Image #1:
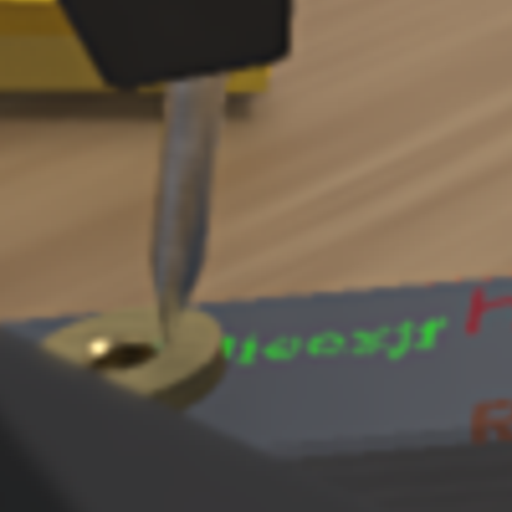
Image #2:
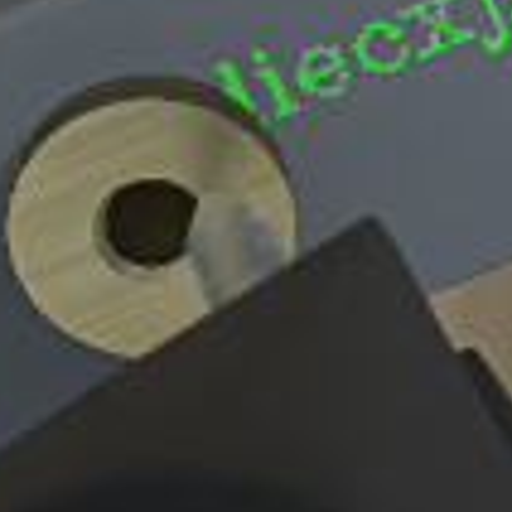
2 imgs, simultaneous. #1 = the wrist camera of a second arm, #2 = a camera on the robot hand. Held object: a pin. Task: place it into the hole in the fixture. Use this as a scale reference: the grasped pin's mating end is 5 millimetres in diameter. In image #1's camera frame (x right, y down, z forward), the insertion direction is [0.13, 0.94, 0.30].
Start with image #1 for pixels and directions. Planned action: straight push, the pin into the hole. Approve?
No. Tilt the pin's rear end 16° left and 5° toward the camera, pivoting on its tip. Shift the pin 4 mm left. Then slide it straight in.
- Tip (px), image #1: (167, 341)
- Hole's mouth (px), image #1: (122, 352)
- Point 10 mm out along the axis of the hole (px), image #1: (101, 248)
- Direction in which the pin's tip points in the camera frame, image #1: [-0.13, 0.98, 0.16]
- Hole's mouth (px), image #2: (151, 230)
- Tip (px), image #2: (205, 198)
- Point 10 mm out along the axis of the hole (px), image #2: (151, 342)
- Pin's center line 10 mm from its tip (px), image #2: (239, 262)
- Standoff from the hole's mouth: 0 mm
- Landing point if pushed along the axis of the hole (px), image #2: (205, 195)
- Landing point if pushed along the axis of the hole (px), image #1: (168, 344)
